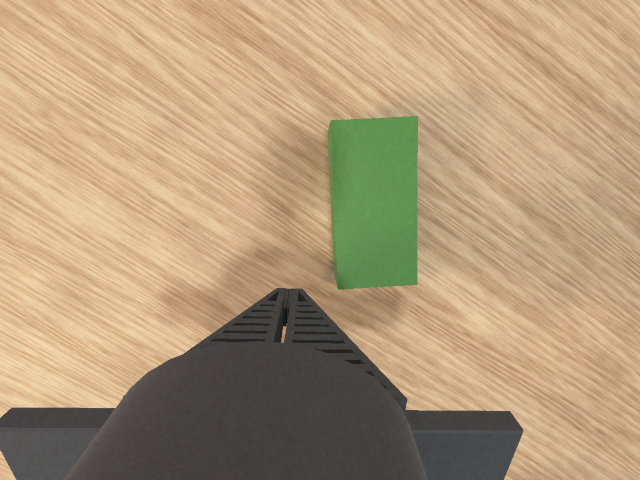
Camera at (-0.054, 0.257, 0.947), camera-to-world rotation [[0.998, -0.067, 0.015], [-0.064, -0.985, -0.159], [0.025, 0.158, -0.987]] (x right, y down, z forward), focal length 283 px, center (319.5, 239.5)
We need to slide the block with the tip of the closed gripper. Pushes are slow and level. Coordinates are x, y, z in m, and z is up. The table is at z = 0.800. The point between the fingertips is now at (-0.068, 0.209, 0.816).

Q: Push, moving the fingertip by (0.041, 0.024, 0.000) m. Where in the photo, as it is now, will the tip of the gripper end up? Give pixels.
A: (372, 242)

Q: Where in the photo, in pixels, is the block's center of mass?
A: (370, 205)

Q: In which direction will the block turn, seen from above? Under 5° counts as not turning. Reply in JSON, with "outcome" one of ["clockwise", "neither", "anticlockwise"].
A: {"outcome": "anticlockwise"}

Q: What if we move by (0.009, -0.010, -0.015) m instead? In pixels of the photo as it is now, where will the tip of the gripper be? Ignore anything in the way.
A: (309, 303)

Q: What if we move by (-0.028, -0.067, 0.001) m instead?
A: (246, 424)

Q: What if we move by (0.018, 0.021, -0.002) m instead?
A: (323, 252)

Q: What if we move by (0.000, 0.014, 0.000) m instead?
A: (287, 270)

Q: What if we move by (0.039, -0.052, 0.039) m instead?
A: (393, 455)
